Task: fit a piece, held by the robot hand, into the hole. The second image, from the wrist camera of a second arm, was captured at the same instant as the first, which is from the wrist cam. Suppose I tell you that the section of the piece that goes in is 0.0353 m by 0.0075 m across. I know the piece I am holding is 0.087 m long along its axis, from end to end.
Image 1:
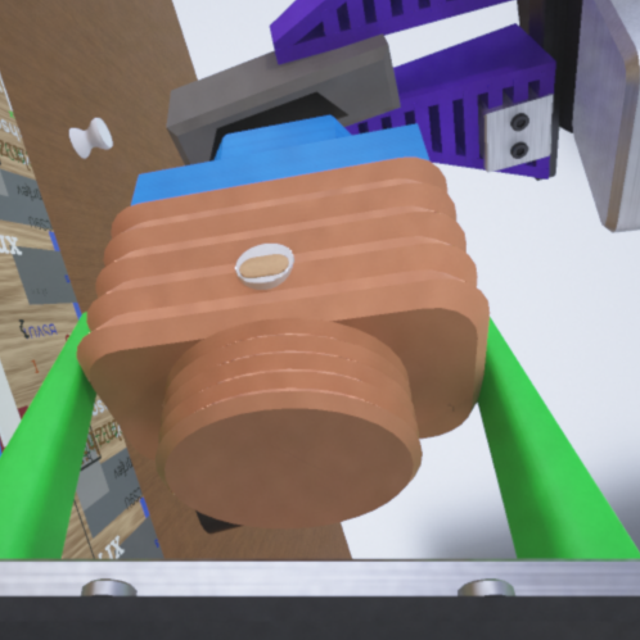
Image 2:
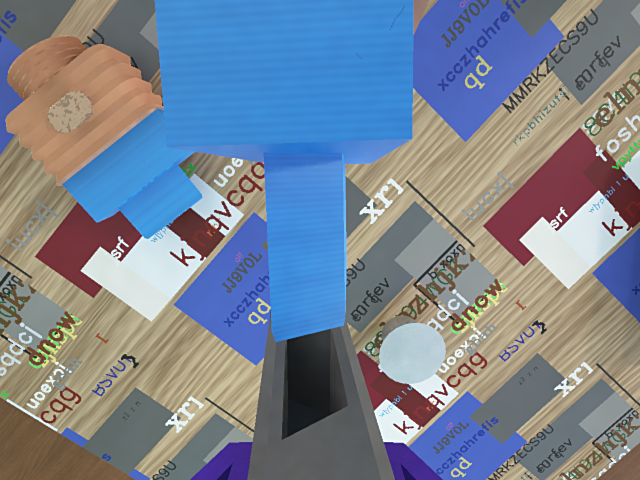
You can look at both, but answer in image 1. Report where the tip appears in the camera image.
[280, 139]
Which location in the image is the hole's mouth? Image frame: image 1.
[271, 125]
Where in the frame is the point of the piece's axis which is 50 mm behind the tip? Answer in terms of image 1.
[283, 289]
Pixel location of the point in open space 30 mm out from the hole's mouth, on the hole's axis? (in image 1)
[280, 192]
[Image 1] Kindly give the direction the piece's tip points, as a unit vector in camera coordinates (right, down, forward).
[0.00, -0.75, 0.66]
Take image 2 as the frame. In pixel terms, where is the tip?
[320, 296]
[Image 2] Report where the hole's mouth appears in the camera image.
[311, 357]
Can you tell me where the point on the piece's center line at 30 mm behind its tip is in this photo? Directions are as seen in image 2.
[314, 80]
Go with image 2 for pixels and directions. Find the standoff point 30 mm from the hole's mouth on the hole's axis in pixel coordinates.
[310, 160]
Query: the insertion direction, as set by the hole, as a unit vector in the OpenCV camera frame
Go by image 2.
[0.00, 0.97, 0.23]
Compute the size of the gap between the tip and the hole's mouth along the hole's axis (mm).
11 mm
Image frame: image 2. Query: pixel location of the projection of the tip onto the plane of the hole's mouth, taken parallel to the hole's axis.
[320, 363]
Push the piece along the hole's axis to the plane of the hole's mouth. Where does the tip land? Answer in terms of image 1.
[277, 118]
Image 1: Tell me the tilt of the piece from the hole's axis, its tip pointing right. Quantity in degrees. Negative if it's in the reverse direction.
4
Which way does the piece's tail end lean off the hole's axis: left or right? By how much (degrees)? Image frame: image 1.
left, 4°
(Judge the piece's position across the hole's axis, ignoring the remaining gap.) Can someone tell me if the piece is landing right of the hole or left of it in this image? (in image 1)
It's landing right of it.
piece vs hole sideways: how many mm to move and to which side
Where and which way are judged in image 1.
2 mm, left
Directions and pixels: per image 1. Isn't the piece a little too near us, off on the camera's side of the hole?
Yes
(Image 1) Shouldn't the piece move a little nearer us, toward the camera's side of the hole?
No
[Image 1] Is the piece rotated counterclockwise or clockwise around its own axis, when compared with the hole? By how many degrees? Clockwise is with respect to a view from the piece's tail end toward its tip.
clockwise, 8°
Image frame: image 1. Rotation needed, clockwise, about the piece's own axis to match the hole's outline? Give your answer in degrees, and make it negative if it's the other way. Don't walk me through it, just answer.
-8
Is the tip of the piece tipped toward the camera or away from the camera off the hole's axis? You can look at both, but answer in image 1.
toward
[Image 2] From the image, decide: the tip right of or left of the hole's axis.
right
